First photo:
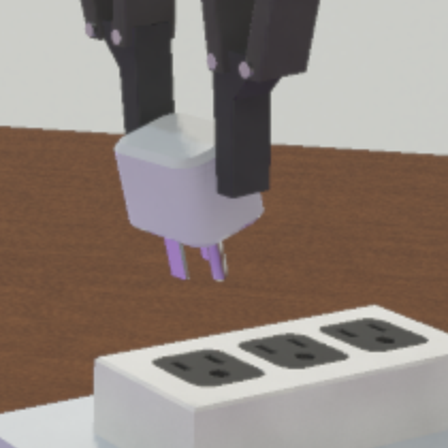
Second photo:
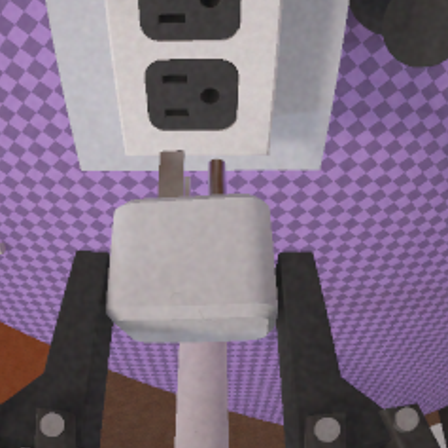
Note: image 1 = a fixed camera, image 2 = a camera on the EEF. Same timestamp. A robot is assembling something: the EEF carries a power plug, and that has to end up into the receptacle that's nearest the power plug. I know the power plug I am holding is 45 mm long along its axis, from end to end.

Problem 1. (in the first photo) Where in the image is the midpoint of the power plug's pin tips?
(207, 272)
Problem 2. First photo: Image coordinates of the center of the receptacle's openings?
(208, 367)
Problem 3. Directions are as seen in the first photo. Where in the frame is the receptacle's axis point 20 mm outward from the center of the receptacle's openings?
(209, 303)
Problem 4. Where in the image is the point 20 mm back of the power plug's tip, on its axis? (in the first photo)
(195, 212)
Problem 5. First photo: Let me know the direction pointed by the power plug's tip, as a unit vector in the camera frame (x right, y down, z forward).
[0.21, 0.95, 0.25]
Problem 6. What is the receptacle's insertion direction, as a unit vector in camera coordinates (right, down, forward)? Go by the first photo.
[-0.01, 0.99, 0.10]
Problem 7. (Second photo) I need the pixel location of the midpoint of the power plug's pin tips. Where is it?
(194, 163)
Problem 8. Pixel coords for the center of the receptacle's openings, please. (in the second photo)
(192, 96)
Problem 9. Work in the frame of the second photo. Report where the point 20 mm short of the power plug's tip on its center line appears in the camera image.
(194, 231)
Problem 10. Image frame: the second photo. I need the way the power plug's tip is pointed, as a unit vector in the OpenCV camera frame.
[-0.02, -0.84, 0.55]
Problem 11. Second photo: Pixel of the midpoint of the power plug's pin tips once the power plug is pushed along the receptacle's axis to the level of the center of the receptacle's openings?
(197, 102)
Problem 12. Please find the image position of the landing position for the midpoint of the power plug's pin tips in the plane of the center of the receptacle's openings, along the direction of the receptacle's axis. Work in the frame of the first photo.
(205, 370)
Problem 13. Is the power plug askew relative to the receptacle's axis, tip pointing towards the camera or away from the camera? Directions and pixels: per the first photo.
away
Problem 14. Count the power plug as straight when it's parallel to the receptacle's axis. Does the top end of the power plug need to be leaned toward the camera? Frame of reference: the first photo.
No
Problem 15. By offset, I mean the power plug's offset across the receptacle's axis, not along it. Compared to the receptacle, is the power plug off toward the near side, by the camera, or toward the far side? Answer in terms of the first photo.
Toward the near side, 3 mm.
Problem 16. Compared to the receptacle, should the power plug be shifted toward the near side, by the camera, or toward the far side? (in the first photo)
Toward the far side, 3 mm.
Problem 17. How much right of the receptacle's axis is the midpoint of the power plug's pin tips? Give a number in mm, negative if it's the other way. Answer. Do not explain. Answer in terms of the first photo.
-1
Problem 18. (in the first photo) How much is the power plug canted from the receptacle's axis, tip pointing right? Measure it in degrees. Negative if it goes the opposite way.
12
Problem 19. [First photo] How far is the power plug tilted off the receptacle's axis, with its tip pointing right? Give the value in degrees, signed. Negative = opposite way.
12
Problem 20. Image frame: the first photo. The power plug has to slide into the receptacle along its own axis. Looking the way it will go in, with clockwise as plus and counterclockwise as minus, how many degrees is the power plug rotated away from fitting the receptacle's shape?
-5°
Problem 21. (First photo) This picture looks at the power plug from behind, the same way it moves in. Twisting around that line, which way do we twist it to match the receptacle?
Clockwise.
